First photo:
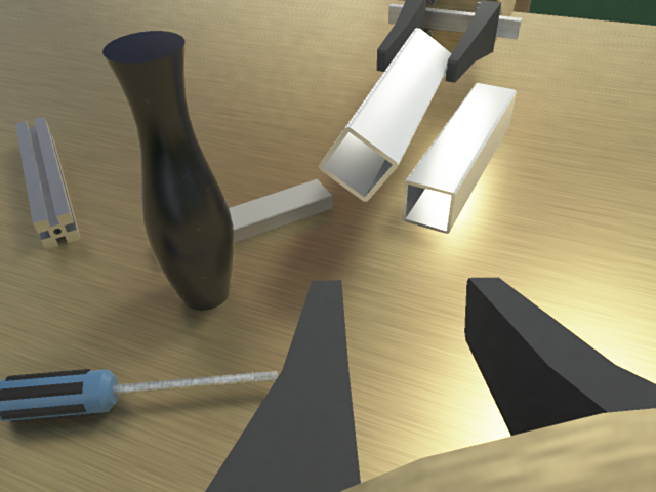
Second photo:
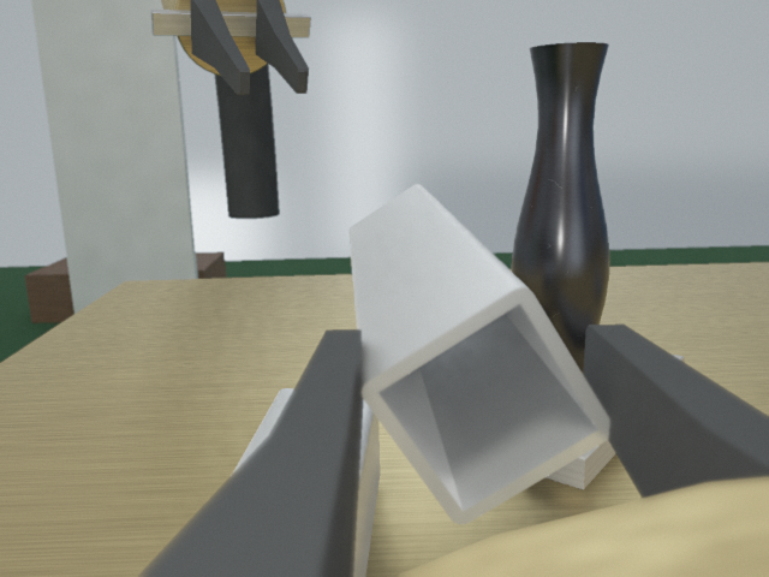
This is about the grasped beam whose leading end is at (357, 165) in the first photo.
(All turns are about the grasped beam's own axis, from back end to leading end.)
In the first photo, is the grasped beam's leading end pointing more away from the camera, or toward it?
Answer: Toward
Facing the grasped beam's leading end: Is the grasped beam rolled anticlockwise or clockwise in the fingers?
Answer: Clockwise
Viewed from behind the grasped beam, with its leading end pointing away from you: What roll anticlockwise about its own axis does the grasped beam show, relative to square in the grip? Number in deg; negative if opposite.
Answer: +32
